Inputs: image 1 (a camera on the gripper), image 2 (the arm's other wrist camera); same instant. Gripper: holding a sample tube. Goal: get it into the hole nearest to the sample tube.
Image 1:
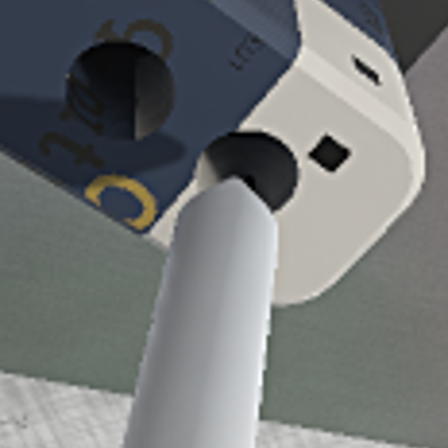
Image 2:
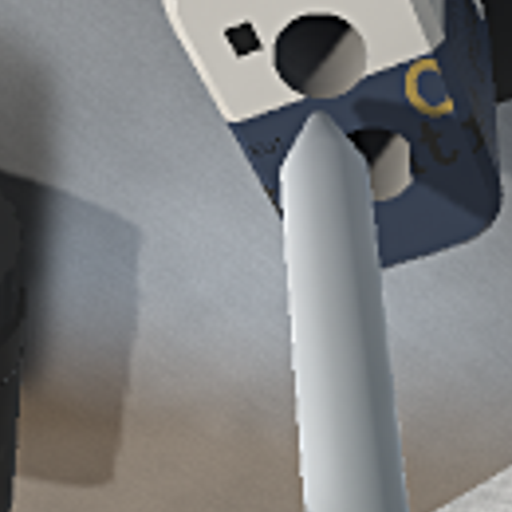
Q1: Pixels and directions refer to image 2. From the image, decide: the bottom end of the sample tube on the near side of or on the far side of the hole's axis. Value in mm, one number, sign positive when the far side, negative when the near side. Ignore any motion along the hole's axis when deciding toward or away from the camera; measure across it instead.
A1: 4

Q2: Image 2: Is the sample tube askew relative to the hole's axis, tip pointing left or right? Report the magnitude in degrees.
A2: Left, 5°

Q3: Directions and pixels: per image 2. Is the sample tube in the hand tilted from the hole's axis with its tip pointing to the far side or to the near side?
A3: Near side

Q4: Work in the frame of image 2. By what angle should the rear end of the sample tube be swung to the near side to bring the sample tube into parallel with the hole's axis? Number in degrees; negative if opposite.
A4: 6
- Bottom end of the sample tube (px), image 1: x=234, y=188
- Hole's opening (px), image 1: x=247, y=175
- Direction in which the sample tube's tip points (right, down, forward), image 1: [0.01, -0.60, 0.80]
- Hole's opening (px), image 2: x=320, y=57
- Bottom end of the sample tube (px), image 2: x=319, y=119
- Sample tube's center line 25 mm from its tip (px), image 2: x=333, y=270
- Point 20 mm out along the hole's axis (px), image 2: x=315, y=154
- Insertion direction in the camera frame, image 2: [0.00, -0.80, 0.60]
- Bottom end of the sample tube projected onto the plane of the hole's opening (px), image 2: x=320, y=83
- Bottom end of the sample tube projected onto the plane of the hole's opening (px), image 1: x=231, y=151

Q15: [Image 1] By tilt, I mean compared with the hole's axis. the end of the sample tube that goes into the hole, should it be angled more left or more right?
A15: left

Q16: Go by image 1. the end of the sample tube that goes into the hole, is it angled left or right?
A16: right
